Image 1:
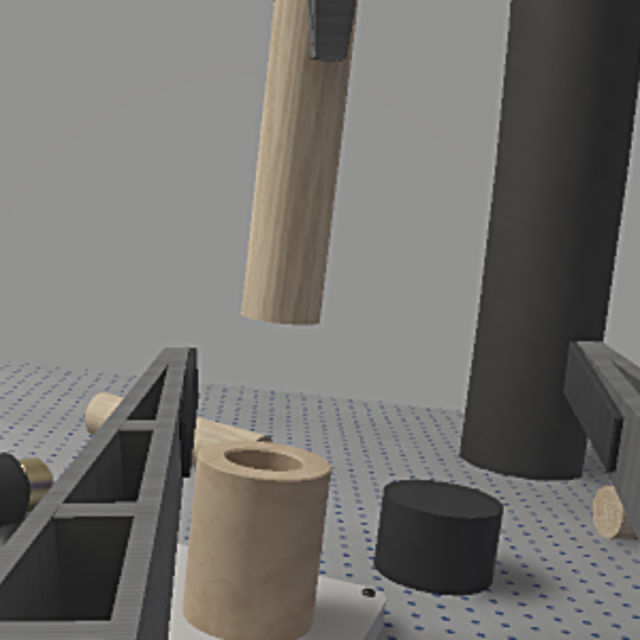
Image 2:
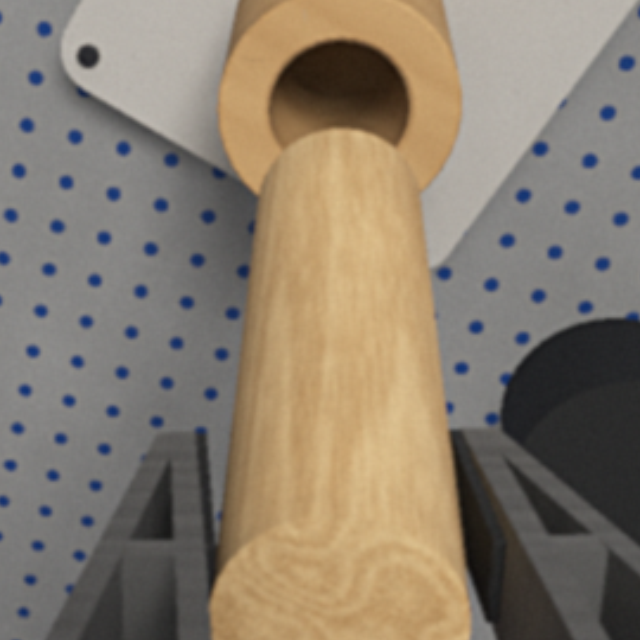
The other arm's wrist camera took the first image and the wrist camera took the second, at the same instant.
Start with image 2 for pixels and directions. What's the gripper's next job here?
It's lined up and straight, so push it straight in.
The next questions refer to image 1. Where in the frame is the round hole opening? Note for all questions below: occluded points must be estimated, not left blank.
(264, 458)
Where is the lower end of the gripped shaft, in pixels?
(280, 318)
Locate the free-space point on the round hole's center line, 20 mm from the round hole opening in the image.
(273, 382)
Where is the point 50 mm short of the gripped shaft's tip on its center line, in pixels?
(303, 114)
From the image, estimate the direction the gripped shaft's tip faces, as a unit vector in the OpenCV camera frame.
[-0.11, 0.98, 0.18]
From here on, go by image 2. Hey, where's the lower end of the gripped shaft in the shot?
(338, 207)
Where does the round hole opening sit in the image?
(338, 111)
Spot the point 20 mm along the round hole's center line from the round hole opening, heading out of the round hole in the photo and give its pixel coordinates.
(338, 160)
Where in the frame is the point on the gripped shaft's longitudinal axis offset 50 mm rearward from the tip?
(338, 401)
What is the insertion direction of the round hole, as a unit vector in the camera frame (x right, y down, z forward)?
[0.11, -0.50, 0.86]
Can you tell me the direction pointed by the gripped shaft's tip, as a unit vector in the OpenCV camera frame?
[0.11, -0.51, 0.86]
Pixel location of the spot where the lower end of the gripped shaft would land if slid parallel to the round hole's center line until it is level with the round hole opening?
(338, 112)
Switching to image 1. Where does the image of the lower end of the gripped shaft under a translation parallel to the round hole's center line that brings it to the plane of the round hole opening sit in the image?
(264, 458)
